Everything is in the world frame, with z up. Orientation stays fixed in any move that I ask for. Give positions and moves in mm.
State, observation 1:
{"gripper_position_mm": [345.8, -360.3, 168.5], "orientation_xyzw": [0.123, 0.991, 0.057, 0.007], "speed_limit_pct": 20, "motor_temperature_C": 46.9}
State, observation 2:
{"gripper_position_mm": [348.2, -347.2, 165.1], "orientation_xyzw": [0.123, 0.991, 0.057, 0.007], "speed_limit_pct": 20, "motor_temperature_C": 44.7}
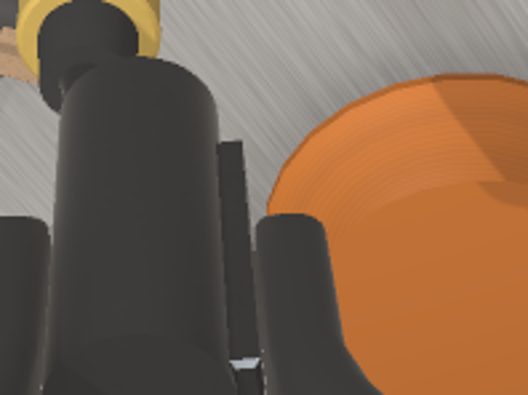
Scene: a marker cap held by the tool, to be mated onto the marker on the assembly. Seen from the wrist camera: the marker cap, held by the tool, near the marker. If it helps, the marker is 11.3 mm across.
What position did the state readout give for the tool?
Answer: [348.2, -347.2, 165.1]

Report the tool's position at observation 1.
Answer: [345.8, -360.3, 168.5]

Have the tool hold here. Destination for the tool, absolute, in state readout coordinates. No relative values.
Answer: [348.2, -347.2, 165.1]

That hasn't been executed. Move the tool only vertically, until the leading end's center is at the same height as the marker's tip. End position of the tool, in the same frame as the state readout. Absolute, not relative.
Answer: [348.2, -347.2, 159.1]
